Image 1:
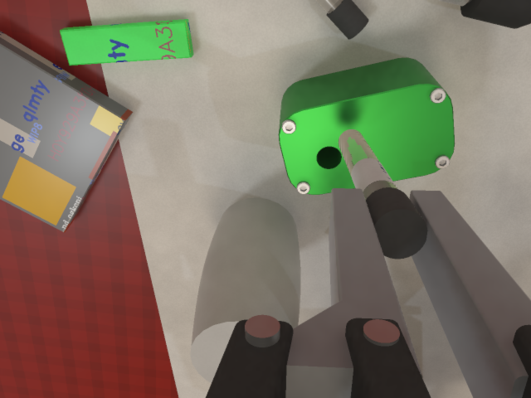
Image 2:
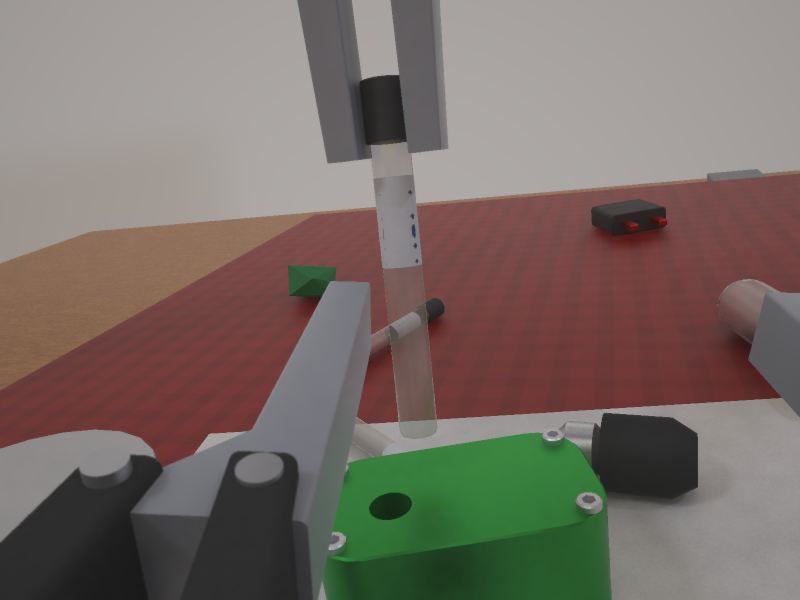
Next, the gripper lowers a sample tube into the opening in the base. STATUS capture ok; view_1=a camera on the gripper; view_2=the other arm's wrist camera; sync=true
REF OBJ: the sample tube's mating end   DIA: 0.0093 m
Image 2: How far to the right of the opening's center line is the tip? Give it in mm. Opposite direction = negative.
10
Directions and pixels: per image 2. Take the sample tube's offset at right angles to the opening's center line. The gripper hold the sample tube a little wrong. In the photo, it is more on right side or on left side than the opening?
Right side
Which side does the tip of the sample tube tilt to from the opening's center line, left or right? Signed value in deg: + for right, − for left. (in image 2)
-3.2
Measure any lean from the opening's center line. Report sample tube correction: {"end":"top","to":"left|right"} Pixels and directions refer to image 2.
{"end":"top","to":"left"}
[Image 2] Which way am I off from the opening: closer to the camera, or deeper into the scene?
Deeper into the scene.
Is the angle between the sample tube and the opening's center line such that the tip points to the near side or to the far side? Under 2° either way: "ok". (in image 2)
near side
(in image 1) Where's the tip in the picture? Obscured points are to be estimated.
[350, 141]
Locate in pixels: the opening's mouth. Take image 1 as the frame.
[329, 157]
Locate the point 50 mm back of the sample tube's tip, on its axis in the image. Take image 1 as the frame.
[372, 183]
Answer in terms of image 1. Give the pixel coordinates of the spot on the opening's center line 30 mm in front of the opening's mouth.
[333, 195]
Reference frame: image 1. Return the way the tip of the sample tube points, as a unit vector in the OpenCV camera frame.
[0.05, -0.34, 0.94]
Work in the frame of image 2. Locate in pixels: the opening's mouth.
[390, 505]
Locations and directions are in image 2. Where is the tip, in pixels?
[418, 432]
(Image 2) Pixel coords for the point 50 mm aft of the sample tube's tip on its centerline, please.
[398, 228]
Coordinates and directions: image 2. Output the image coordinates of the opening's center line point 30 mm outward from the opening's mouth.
[370, 391]
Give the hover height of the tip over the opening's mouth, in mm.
12 mm
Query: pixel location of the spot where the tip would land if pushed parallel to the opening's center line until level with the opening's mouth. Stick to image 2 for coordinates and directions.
[425, 473]
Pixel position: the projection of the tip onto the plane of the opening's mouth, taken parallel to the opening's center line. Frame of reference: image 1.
[347, 128]
